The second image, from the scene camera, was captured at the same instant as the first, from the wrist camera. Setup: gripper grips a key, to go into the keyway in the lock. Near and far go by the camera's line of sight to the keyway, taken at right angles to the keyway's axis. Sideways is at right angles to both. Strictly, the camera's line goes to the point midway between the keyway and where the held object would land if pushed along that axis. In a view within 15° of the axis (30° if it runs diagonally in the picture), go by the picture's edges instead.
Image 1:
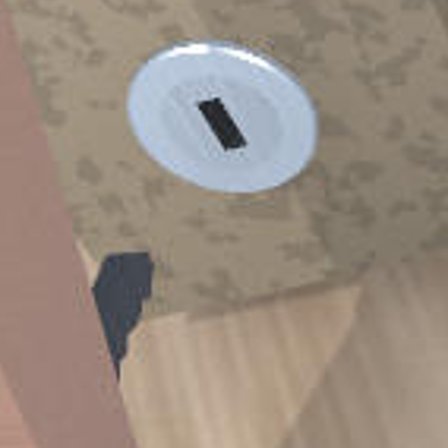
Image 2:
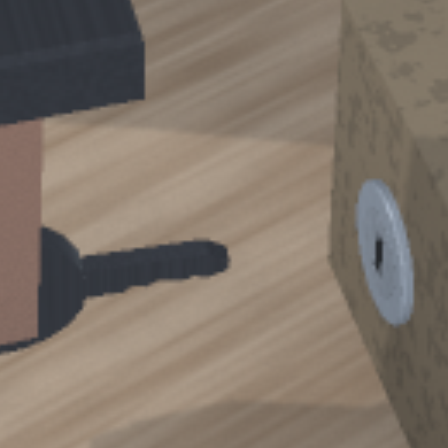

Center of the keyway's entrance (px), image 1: (222, 124)
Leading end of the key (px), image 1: (138, 259)
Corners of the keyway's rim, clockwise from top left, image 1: (195, 102), (218, 97), (248, 145), (225, 150)
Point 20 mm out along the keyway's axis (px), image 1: (184, 251)
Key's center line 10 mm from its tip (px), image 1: (109, 328)
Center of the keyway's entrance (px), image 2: (379, 254)
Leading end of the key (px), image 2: (227, 257)
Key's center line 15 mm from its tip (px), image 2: (116, 273)
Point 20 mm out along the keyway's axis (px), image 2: (234, 284)
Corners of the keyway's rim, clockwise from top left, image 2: (377, 229), (383, 243), (380, 278), (374, 264)
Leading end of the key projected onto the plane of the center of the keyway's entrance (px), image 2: (367, 228)
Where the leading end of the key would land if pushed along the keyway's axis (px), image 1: (178, 135)
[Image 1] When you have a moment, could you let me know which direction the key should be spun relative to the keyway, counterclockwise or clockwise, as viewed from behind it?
Counterclockwise
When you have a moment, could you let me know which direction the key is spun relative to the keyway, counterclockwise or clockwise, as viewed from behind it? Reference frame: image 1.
Clockwise
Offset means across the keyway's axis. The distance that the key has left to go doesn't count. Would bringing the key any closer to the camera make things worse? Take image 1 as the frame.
No
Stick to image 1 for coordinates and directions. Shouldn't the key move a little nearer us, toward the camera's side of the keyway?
Yes
